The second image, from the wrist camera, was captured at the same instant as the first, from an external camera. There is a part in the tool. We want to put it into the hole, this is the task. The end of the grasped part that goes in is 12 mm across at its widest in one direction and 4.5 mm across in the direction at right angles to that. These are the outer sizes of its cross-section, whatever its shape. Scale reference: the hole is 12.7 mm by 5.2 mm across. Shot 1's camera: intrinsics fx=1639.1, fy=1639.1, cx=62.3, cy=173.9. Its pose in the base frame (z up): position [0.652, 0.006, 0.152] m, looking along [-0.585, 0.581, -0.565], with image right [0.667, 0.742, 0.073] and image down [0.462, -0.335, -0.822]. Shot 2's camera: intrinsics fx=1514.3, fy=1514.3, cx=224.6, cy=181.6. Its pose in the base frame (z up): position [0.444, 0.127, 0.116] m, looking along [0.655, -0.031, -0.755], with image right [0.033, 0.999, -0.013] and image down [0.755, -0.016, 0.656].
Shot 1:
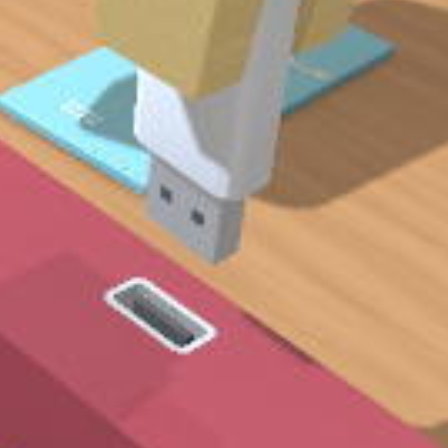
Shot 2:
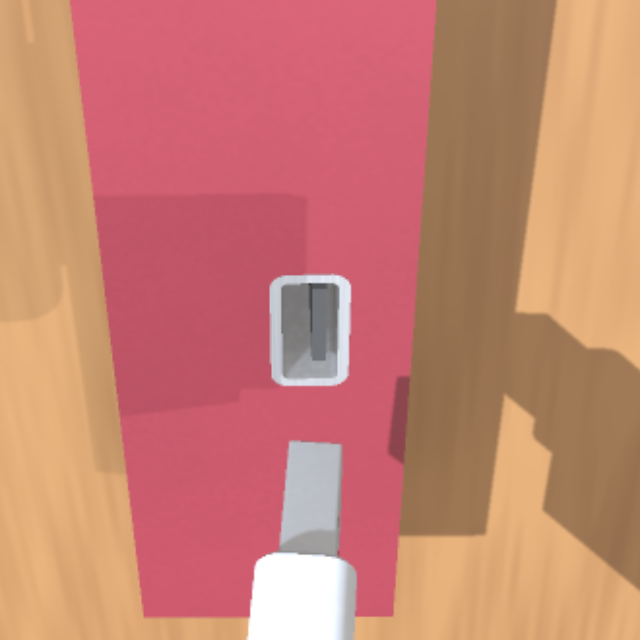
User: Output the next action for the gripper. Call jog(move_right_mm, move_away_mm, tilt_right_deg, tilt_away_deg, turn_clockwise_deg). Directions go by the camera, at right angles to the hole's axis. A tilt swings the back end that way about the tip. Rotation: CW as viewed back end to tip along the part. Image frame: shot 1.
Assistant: jog(-2.4, 1.9, 1, 6, 0)
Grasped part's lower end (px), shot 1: [190, 233]
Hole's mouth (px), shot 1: [159, 314]
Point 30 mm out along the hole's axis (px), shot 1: [186, 116]
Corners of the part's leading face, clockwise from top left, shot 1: [143, 215], [169, 199], [239, 251], [213, 268]
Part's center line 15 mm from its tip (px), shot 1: [202, 137]
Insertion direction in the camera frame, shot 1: [-0.07, 0.82, 0.57]
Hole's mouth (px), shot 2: [309, 332]
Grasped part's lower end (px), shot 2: [315, 481]
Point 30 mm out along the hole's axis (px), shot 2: [321, 615]
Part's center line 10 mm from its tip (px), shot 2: [307, 584]
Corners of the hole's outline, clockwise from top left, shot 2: [281, 283], [339, 282], [337, 377], [282, 378]
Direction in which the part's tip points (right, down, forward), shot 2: [0.11, -0.70, 0.71]
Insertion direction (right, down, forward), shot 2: [0.01, -0.66, 0.75]
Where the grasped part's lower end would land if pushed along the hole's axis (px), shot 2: [310, 354]
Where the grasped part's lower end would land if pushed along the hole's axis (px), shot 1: [176, 326]
